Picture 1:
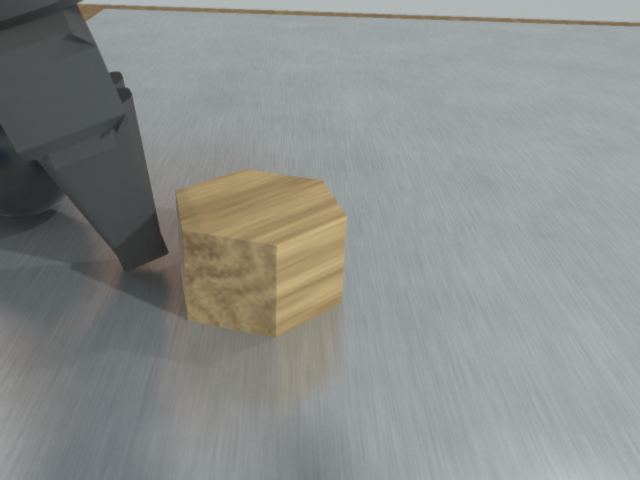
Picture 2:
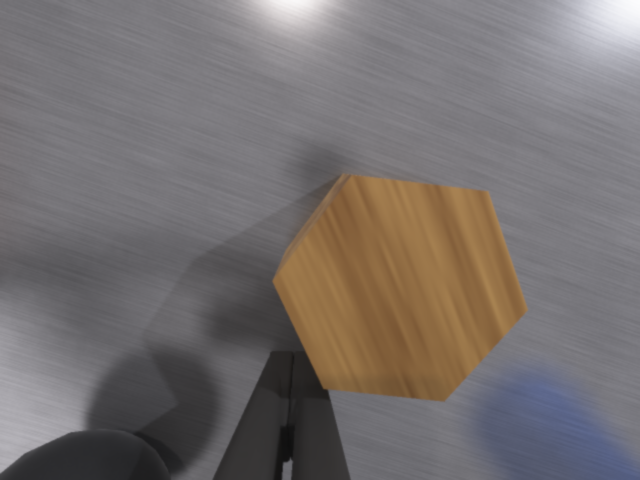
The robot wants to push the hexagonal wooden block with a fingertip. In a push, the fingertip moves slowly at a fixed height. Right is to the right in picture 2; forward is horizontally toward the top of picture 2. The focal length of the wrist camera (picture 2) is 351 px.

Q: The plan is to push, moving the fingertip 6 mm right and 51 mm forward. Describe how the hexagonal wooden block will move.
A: It slides, and turns clockwise by about 45° (seen from above).

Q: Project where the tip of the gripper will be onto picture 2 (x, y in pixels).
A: [312, 231]

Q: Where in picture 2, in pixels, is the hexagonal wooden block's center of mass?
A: [387, 274]
